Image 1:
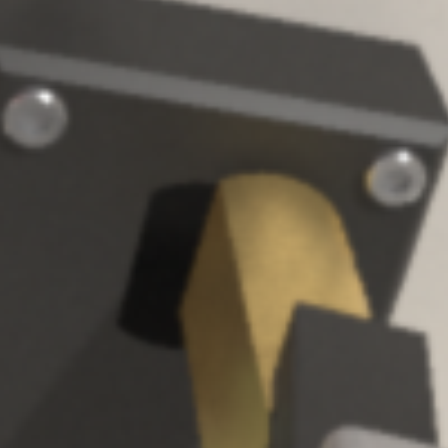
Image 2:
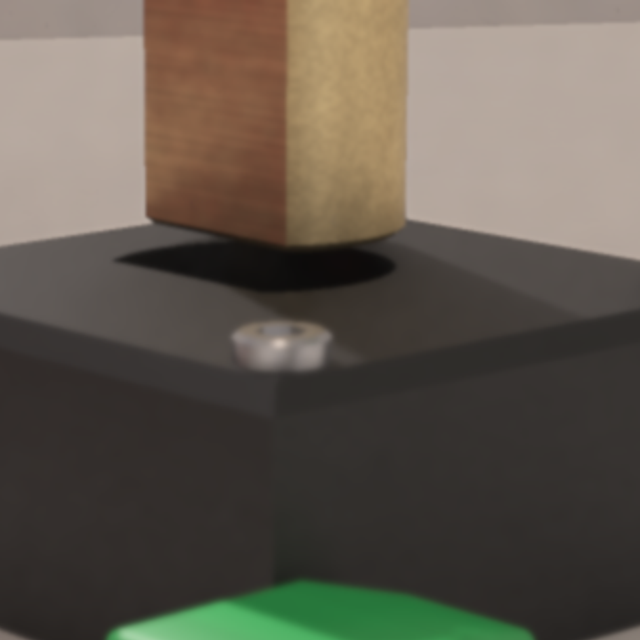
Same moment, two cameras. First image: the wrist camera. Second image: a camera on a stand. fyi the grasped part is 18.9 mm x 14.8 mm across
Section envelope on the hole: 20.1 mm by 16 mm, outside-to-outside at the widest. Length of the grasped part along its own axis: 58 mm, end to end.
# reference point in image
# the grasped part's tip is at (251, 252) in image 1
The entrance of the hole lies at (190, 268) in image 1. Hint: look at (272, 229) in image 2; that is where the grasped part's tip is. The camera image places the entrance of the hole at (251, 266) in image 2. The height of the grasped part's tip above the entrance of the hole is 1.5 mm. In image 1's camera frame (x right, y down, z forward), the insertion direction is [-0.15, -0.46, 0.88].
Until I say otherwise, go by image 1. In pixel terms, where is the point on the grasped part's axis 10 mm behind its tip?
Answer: (264, 308)
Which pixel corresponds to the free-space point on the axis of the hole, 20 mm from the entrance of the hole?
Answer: (210, 386)
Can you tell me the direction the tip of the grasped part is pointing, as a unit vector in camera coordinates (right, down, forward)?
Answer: [-0.15, -0.46, 0.88]
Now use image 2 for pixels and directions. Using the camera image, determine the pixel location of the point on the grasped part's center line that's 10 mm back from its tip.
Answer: (272, 88)
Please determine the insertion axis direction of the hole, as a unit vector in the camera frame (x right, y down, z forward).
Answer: [0.01, 0.97, 0.26]
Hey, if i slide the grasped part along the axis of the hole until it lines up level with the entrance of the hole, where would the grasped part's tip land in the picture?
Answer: (272, 249)
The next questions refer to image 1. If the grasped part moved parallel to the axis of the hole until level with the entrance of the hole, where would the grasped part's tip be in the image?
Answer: (249, 244)
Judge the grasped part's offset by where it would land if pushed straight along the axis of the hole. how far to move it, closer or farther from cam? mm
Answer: farther, 1 mm
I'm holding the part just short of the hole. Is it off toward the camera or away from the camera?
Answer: It's off toward the camera.
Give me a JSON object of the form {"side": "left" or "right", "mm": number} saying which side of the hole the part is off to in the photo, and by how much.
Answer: {"side": "right", "mm": 6}
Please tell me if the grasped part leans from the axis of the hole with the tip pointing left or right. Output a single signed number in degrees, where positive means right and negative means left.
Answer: 0.0
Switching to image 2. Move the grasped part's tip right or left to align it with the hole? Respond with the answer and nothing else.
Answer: Left
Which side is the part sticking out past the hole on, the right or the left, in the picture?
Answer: right
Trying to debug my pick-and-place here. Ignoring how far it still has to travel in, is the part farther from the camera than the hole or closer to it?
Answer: Farther
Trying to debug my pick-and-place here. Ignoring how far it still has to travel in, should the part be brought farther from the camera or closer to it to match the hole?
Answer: Closer
